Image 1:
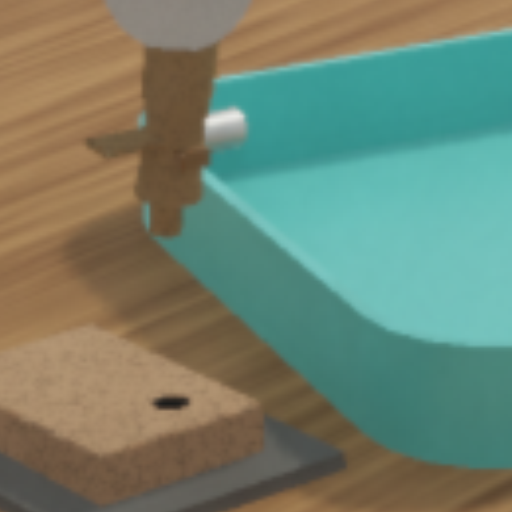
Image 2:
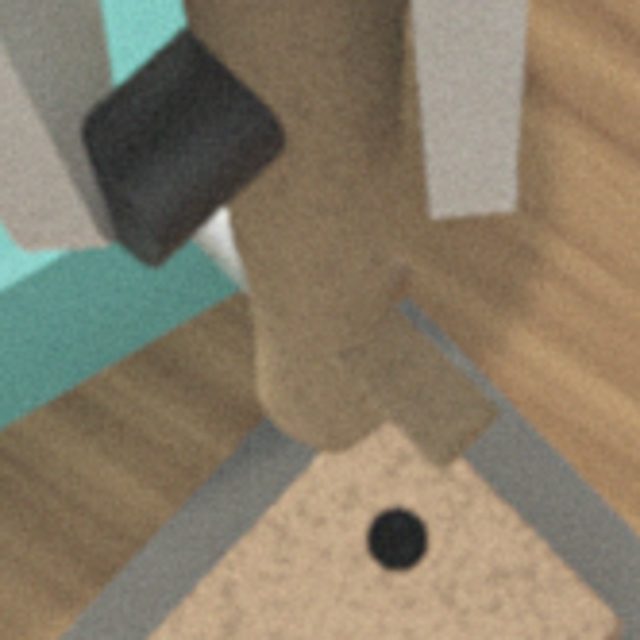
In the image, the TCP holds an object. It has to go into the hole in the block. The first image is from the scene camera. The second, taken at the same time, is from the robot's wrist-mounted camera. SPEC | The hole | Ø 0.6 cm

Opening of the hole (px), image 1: (171, 402)
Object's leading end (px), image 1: (165, 231)
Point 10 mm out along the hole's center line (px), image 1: (168, 342)
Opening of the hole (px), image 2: (397, 539)
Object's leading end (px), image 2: (332, 424)
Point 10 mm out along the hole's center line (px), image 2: (390, 501)
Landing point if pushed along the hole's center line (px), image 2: (363, 542)
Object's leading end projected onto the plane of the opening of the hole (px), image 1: (173, 394)
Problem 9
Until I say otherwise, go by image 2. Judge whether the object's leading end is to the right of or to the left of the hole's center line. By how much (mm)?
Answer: Left, 3.3 mm
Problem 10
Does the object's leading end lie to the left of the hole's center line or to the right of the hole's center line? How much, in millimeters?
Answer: Left, 3.3 mm
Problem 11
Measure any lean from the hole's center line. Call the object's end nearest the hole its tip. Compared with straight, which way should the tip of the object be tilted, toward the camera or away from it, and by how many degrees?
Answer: Away from the camera, 7°
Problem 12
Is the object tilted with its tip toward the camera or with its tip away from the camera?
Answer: It's tilted 7° with its tip toward the camera.
